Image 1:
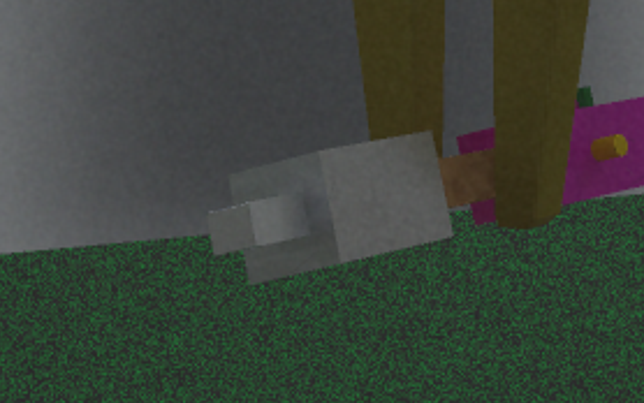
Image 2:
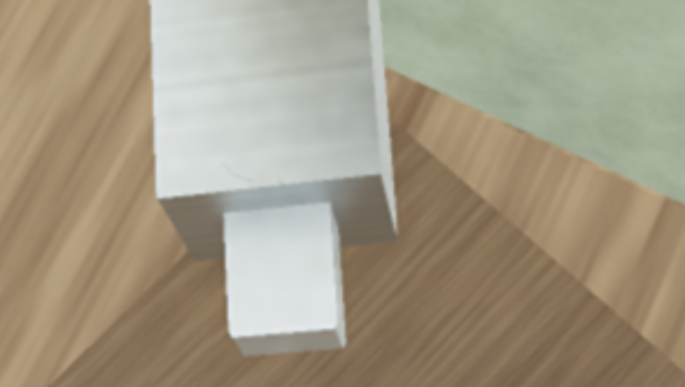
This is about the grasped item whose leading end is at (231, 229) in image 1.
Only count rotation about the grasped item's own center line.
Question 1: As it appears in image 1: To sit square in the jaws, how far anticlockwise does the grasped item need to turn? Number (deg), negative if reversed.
-16
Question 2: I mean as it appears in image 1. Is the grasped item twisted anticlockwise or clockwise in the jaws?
Anticlockwise
